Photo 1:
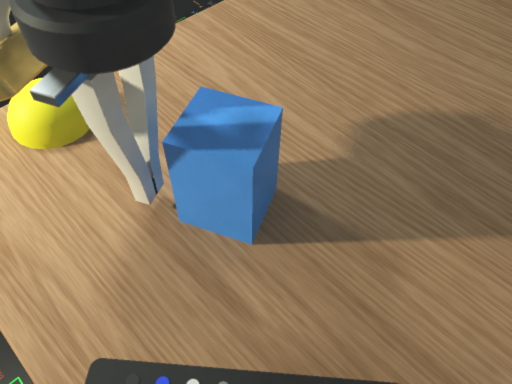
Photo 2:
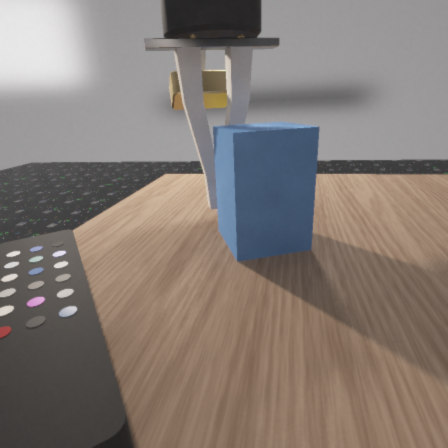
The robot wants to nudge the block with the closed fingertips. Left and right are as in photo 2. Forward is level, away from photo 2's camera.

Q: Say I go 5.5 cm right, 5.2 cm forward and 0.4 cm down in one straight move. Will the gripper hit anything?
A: No
